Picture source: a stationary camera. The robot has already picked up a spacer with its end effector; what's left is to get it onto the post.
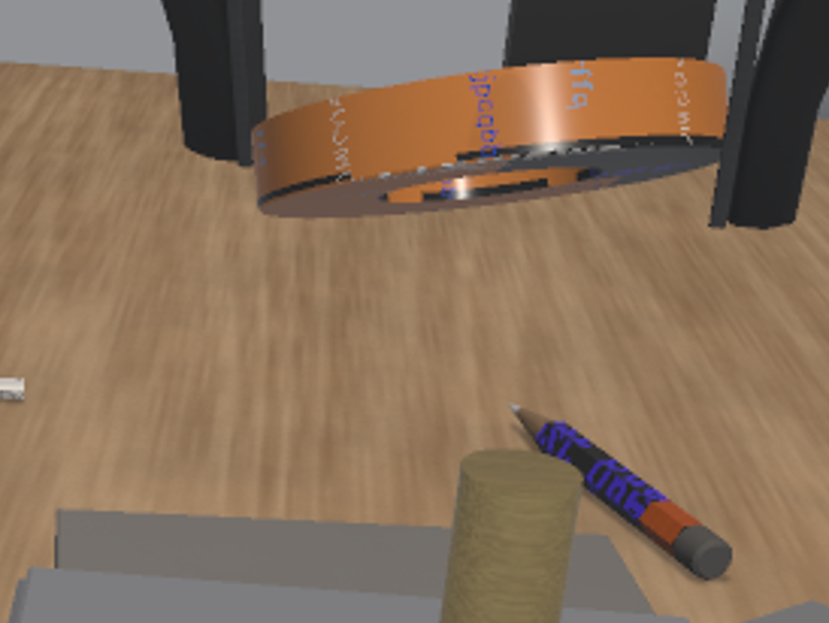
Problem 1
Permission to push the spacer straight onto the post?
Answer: Not yet. Tilt the spacer's rear end 13° to the right and 18° toward the viewer, pivoting on its bottom. Move the spacer 8.5 mm to the right. Then push it straight on.
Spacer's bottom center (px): (489, 185)
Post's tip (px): (521, 470)
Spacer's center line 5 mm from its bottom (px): (485, 143)
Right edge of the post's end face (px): (583, 478)
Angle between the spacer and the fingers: 48°
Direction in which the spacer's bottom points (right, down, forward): [0.10, 0.99, 0.02]
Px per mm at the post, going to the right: 8.2
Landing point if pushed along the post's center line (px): (453, 458)
